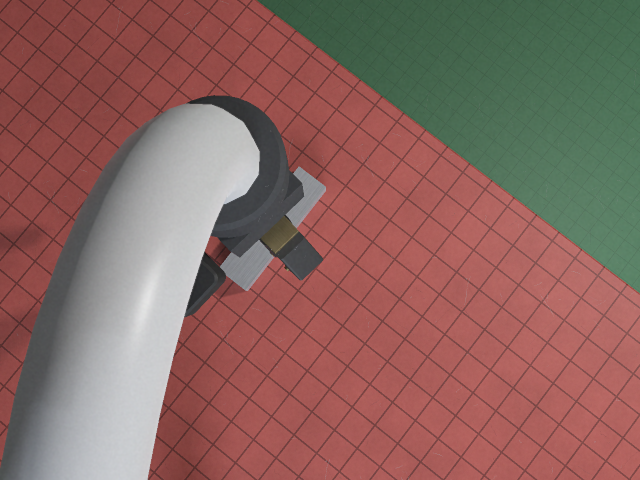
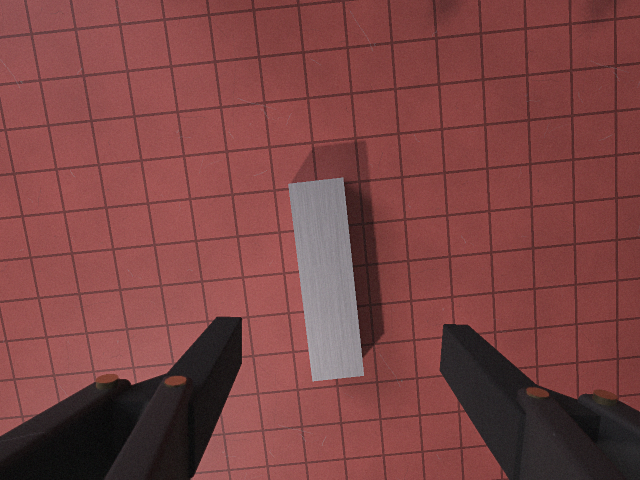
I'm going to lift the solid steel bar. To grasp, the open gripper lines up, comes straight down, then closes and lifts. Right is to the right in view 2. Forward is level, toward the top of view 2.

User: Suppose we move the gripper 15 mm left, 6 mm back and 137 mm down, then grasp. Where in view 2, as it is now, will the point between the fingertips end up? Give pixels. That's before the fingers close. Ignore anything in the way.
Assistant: (308, 276)

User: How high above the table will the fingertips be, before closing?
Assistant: 7 mm

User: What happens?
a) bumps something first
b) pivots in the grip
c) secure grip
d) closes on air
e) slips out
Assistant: c

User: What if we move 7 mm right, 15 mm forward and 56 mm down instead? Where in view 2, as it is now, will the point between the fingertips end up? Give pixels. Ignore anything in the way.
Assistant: (350, 268)

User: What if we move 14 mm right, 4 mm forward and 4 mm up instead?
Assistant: (384, 338)

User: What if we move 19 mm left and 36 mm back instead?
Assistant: (289, 439)

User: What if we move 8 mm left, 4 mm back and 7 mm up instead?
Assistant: (319, 363)
